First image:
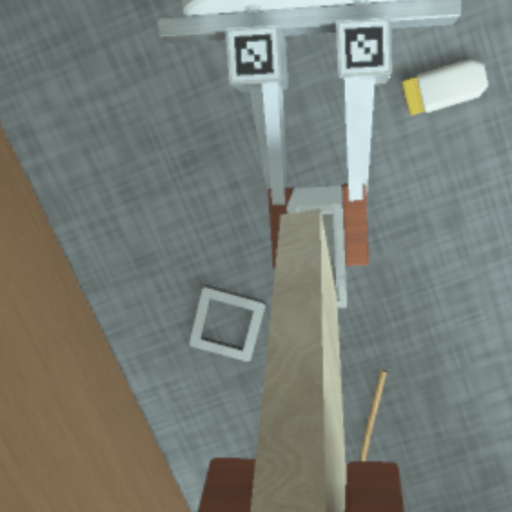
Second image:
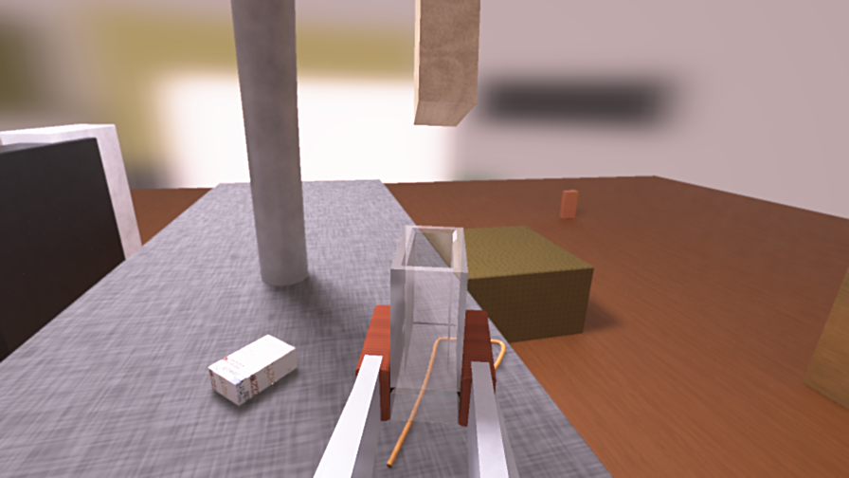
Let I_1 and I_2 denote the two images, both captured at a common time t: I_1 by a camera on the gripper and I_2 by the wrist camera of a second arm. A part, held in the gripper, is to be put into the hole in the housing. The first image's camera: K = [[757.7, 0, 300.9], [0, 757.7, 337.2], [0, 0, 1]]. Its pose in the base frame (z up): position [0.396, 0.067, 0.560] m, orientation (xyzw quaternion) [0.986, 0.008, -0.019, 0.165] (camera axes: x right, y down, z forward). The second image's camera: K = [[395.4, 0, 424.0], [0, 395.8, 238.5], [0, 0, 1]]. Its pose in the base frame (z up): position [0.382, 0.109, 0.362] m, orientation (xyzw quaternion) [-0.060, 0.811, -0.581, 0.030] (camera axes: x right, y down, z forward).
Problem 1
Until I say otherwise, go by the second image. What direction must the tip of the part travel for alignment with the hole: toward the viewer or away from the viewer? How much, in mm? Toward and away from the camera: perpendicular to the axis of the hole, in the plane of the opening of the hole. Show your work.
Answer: The second image: tip at (440, 116), hole at (432, 245)
The first image: tip at (309, 257), hole at (317, 258)
Let g be the gap along the axis, d the offset away from the second image's camera, and s the offset to the right in the second image
s ≈ 0.8 mm
In the second image it looks 27.5 mm out along the axis: 0.94 g + 0.34 d = 27.5
In the first image it looks 0.0 mm out along the axis: 0.23 g + 0.96 d + 0.18 s = 0.0
Solving: g = 32.1 mm, d = -7.8 mm
=> away, 7.8 mm

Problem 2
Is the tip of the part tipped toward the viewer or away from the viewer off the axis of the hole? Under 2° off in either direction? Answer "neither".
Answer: toward

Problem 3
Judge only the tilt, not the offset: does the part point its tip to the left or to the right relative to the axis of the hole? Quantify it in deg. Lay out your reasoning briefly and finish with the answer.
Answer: Tip at (440, 116)
10 mm back along its center line: (441, 66)
If it were straight, that would be at (442, 64)
The difference has a component of 0.5 px to the left
At about 4.84 px/mm, that's 0.5 / 4.84 = 0.1 mm
Its rear end leans asin(0.1 / 10) = 1° that way, so its tip points to the right
=> right, 1°

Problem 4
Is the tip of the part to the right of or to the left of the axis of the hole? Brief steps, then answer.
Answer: Tip at (440, 116), hole at (432, 245)
Gap along the axis ≈ 32.0 mm
Pushed straight in, it lands at (434, 256)
Its miss has a component of 3.1 px to the right
Scale that way ≈ 4.03 px/mm
Offset = 3.1 / 4.03 = 0.8 mm
=> right

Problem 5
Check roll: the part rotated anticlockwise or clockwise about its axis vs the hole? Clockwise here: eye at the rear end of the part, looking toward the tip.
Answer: anticlockwise

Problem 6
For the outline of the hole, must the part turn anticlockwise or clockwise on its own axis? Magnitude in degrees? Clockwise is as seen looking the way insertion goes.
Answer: clockwise, 7°
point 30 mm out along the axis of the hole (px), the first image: (314, 282)
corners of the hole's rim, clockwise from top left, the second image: (415, 228), (452, 230), (453, 266), (405, 264)
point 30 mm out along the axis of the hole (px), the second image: (436, 123)
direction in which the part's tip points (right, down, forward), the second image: [-0.02, 0.99, 0.12]
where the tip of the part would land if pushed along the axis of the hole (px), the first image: (313, 234)

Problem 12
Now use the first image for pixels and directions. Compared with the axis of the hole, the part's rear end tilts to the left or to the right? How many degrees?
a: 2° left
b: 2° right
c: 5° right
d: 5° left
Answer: b

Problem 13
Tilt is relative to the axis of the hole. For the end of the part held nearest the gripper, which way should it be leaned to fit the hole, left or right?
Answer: left
